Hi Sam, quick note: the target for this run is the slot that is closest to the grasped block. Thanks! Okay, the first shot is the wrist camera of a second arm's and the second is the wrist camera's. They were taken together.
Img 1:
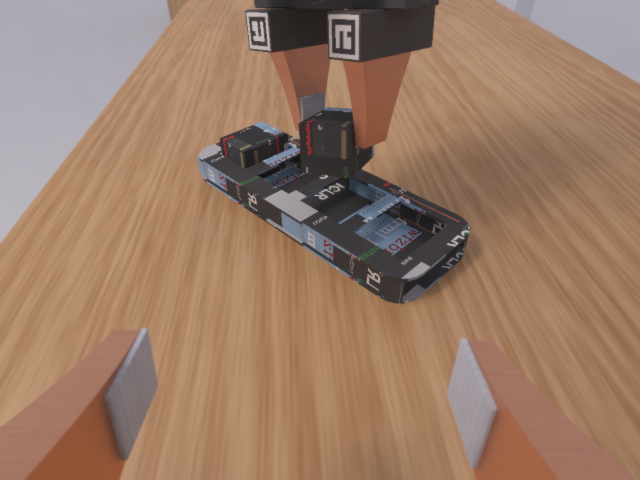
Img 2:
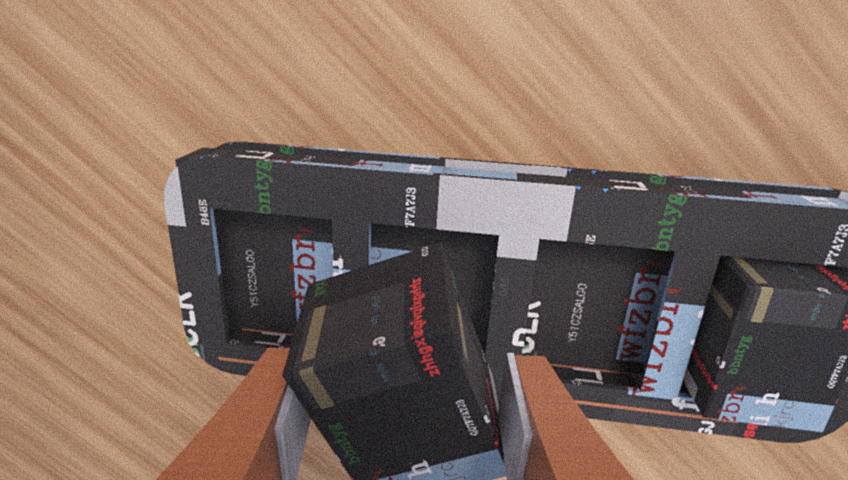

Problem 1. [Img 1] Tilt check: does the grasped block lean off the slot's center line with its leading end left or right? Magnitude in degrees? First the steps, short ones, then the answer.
Leading end at (339, 164)
20 mm back along its center line: (338, 125)
If it were straight, that would be at (340, 128)
The difference has a component of 1.8 px left
At about 2.03 px/mm, that's 1.8 / 2.03 = 0.9 mm
Its back end leans asin(0.9 / 20) = 3° that way, so its leading end points right
Answer: Right, 3°
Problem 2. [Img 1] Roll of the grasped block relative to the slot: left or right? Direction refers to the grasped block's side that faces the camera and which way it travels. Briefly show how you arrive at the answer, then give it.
Across its leading end, its midline runs from (317, 162) to (362, 167)
Matched to the slot, that would run from (322, 159) to (358, 169)
So it's rolled about 22° right
Answer: Right
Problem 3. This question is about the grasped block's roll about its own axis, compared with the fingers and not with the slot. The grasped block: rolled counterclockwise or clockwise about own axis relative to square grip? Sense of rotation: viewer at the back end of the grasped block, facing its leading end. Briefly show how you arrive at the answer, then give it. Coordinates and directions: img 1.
Across its leading end, its midline runs from (317, 162) to (362, 167)
Square in the fingers, that would run from (322, 159) to (358, 169)
So it's rolled about 22° counterclockwise
Answer: Counterclockwise
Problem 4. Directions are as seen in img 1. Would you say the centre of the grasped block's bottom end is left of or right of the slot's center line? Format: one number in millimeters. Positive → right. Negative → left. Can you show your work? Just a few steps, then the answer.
Leading end at (339, 164), slot at (344, 197)
Gap along the axis ≈ 24.5 mm
Pushed straight in, it lands at (338, 203)
Its miss has a component of 5.4 px left
Scale that way ≈ 1.79 px/mm
Offset = 5.4 / 1.79 = 3.0 mm
Answer: -3.0
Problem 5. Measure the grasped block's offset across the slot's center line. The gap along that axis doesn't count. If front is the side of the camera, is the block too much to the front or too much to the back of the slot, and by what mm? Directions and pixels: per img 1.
Too much to the front, 6.7 mm.
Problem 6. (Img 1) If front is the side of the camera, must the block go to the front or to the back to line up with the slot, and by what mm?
To the back, 6.7 mm.
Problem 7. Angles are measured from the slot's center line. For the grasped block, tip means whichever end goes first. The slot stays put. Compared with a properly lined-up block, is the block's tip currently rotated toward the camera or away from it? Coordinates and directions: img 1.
The tip is rotated 11° toward the camera.
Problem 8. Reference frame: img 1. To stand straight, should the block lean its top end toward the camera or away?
toward
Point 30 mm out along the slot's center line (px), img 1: (345, 149)
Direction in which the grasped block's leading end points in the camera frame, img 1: [0.04, 0.88, 0.47]
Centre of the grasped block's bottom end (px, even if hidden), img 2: (406, 330)
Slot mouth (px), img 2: (429, 301)
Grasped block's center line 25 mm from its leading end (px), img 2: (405, 431)
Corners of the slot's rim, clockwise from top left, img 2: (369, 222), (499, 234), (483, 373), (368, 359)
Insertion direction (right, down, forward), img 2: [0.13, -0.39, 0.91]
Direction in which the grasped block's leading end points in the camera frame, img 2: [-0.03, -0.50, 0.87]
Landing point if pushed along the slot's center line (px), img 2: (421, 276)
